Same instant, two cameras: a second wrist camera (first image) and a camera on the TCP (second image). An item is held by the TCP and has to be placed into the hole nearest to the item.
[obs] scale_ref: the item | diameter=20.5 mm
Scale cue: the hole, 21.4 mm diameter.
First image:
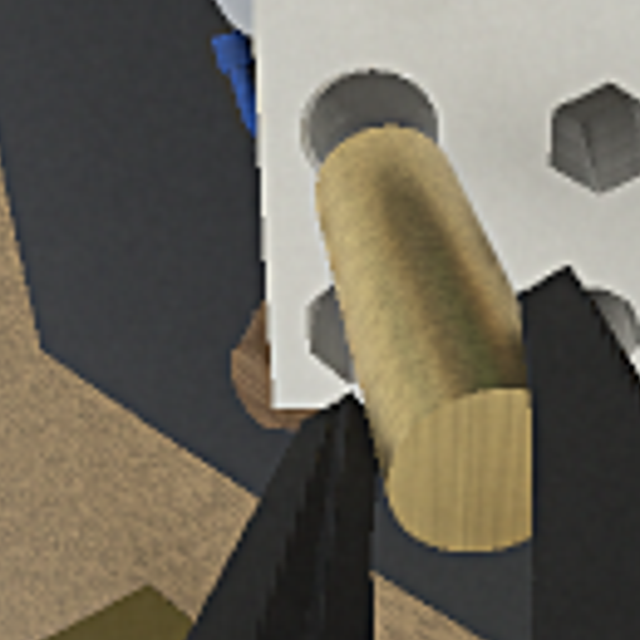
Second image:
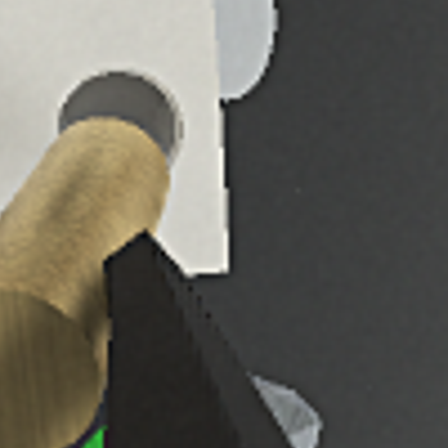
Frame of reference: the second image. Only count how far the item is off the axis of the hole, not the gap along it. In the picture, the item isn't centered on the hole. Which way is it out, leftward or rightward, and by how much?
Leftward, 2.9 mm
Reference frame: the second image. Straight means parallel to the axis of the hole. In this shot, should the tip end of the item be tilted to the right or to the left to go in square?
It should be tilted to the left.
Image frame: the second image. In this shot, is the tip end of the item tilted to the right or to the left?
It's tilted to the right.
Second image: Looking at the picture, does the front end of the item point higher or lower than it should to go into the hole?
higher
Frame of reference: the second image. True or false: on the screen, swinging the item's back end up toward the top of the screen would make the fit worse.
False
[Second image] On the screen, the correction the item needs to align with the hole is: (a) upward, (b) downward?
(a) upward
